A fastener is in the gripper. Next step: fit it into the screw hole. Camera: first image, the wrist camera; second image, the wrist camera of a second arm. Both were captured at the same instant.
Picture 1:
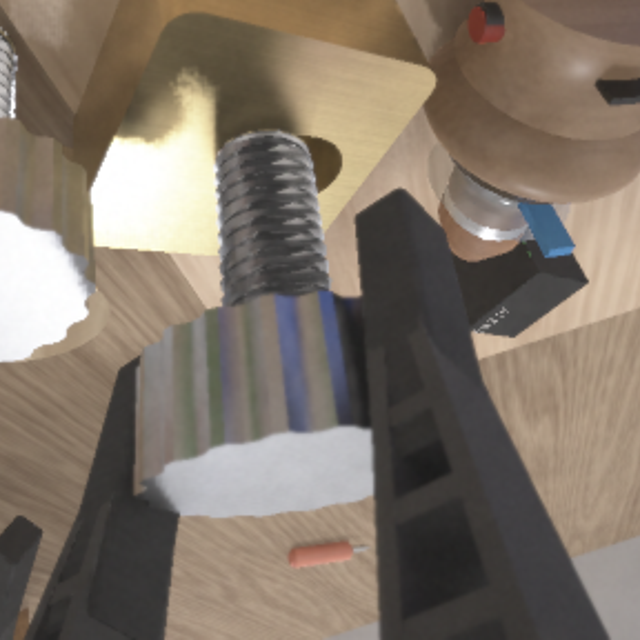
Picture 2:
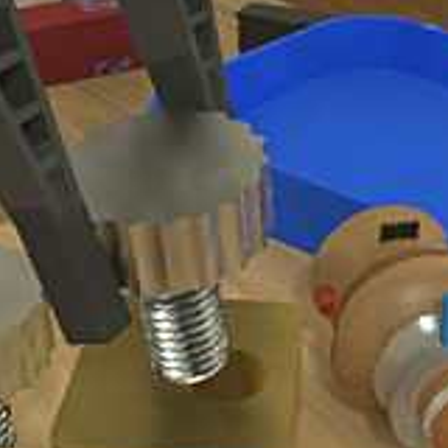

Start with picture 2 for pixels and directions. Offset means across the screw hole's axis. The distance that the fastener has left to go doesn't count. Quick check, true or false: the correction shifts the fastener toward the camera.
True
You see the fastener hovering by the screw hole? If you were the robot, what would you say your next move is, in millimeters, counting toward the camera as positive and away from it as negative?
+4.5 mm
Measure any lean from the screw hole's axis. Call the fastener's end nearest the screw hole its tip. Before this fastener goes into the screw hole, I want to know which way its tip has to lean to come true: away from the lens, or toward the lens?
Toward the lens
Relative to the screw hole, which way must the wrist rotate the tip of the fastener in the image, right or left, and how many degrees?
Left, 4 degrees
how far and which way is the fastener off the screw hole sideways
6.9 mm left
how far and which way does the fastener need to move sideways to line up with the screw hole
6.9 mm right
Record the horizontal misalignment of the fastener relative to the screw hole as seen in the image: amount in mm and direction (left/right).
6.9 mm left
